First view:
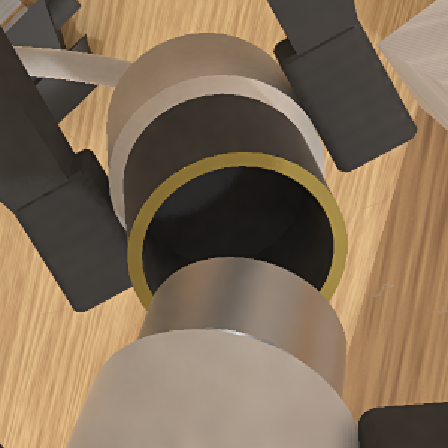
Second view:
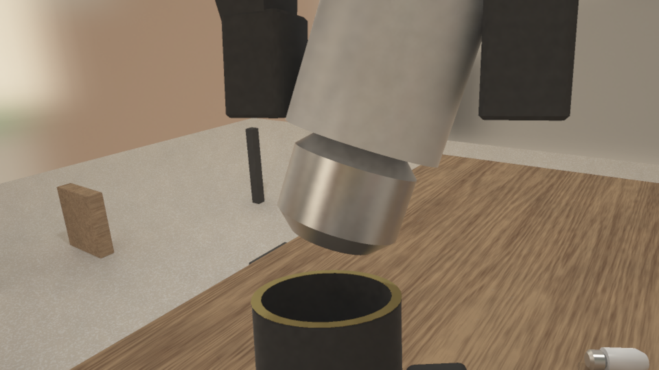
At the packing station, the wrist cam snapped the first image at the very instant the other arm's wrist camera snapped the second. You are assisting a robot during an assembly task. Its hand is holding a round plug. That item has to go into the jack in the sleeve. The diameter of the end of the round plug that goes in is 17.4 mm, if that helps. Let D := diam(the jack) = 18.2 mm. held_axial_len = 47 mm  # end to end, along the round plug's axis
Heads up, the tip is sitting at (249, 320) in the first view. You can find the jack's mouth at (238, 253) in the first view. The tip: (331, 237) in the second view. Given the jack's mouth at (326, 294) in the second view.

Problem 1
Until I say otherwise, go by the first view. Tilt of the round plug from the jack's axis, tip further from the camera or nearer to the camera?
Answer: Nearer
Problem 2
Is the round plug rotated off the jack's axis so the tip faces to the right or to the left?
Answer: Right
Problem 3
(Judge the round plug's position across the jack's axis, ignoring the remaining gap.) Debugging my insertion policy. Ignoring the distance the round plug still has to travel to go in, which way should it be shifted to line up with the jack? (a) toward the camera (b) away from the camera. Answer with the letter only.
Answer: a
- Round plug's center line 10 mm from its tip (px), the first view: (229, 402)
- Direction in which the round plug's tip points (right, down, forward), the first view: [0.24, -0.43, 0.87]
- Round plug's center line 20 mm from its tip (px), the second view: (375, 99)
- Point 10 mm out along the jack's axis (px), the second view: (323, 224)
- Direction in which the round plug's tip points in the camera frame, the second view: [-0.29, 0.94, 0.17]
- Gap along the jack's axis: 7.7 mm
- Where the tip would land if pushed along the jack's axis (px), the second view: (333, 289)
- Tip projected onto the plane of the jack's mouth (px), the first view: (237, 274)
